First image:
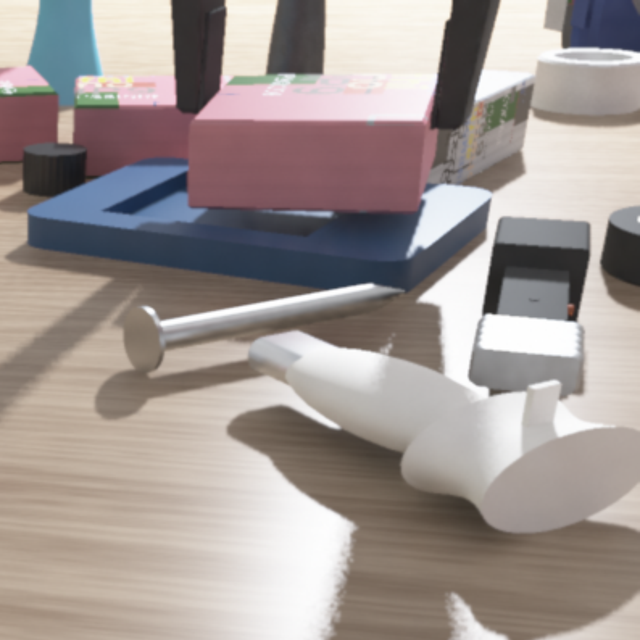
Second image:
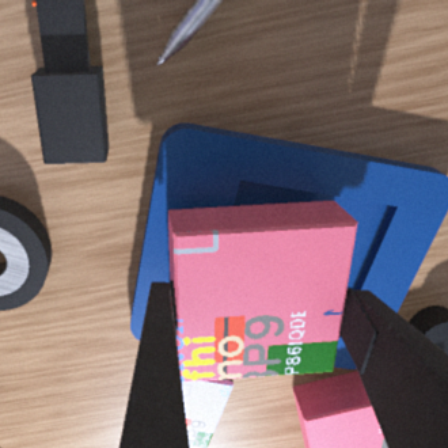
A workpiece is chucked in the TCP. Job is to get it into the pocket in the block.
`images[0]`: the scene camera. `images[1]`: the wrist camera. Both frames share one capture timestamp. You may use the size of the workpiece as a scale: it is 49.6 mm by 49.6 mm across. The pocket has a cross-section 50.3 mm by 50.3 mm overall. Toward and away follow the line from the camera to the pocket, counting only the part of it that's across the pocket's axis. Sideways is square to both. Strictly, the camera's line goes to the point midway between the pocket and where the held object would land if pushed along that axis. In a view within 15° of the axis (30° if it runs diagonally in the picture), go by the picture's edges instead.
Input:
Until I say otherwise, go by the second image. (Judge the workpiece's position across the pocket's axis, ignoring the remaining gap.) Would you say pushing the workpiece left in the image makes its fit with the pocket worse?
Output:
Yes
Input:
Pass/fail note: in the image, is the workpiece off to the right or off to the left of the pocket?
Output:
Off to the left
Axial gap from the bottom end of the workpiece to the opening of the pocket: 4.8 mm
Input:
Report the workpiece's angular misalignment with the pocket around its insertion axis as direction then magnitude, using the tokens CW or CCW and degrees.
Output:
CCW 12
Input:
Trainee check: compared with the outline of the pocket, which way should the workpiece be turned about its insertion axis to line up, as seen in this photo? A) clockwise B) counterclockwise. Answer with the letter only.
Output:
A
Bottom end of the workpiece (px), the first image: (314, 183)
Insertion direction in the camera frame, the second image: [-0.03, -0.56, 0.83]
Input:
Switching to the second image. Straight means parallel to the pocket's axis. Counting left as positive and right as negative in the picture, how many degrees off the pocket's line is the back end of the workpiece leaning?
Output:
-3°
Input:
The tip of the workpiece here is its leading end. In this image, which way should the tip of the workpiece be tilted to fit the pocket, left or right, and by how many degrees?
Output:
Right, 3 degrees
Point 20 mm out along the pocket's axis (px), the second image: (310, 298)
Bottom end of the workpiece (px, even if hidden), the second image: (247, 279)
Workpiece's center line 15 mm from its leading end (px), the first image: (318, 118)
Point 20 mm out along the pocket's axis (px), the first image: (249, 114)
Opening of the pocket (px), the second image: (294, 267)
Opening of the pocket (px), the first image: (241, 200)
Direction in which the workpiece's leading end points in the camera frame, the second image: [-0.07, -0.52, 0.85]
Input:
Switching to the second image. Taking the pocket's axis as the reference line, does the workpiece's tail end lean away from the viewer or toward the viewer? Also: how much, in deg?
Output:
1 degree toward
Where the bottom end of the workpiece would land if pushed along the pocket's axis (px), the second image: (244, 272)
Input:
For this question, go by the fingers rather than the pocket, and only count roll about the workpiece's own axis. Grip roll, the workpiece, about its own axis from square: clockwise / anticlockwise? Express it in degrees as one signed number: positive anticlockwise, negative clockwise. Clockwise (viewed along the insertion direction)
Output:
5
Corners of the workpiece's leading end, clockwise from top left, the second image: (170, 211), (329, 202), (312, 337), (174, 346)
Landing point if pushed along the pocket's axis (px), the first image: (312, 203)
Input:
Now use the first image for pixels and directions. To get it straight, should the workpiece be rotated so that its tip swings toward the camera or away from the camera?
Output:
Toward the camera
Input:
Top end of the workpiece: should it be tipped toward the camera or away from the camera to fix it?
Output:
away
